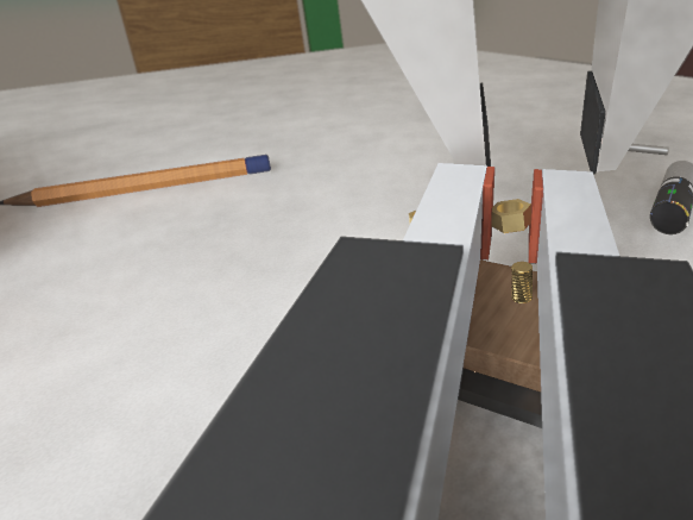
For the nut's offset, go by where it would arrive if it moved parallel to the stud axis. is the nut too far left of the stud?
yes
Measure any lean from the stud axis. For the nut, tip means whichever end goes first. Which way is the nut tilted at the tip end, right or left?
Right
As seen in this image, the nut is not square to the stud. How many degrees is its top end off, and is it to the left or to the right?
6 degrees, to the left
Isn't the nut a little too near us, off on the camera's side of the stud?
Yes
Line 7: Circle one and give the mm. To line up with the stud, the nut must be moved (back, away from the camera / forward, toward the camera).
Back, away from the camera, 1.3 mm
